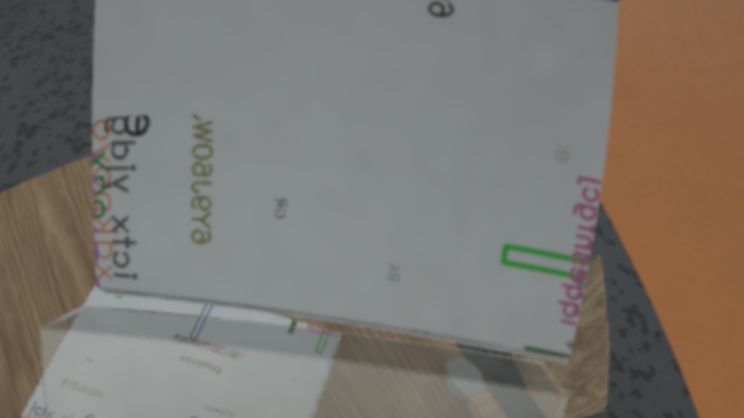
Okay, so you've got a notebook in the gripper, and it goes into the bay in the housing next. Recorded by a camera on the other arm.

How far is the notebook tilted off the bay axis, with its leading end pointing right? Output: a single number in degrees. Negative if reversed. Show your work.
Leading end at (319, 312)
50 mm back along its center line: (337, 37)
If it were straight, that would be at (344, 40)
The difference has a component of 7.5 px left
At about 5.89 px/mm, that's 7.5 / 5.89 = 1.3 mm
Its rear end leans asin(1.3 / 50) = 1° that way, so its leading end points right
Answer: 1
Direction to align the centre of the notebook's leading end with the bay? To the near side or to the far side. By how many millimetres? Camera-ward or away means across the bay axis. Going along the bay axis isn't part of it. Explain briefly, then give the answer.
Leading end at (319, 312), bay at (299, 340)
Gap along the axis ≈ 5.6 mm
Pushed straight in, it lands at (317, 341)
Its miss has a component of 1.2 px to the far side
Scale that way ≈ 1.48 px/mm
Offset = 1.2 / 1.48 = 0.8 mm
Answer: near side, 0.8 mm
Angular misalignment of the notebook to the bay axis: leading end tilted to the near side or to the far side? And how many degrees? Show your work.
If it were straight, the notebook would be seen about 77° from end-on
It's seen about 74° from end-on
Its rear end leans 77 - 74 = 3° to the near side, so its leading end points to the far side
Answer: far side, 3°
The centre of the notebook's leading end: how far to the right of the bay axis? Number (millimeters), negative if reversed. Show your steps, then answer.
Leading end at (319, 312), bay at (299, 340)
Gap along the axis ≈ 5.6 mm
Pushed straight in, it lands at (317, 341)
Its miss has a component of 17.9 px right
Scale that way ≈ 5.37 px/mm
Offset = 17.9 / 5.37 = 3.3 mm
Answer: 3.3
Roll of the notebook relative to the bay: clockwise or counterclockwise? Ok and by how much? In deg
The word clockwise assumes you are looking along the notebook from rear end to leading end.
clockwise, 9°
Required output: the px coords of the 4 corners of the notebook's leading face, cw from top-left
(101, 292), (127, 281), (559, 346), (564, 363)
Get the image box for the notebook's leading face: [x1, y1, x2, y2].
[101, 281, 564, 363]
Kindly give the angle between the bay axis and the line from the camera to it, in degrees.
74°
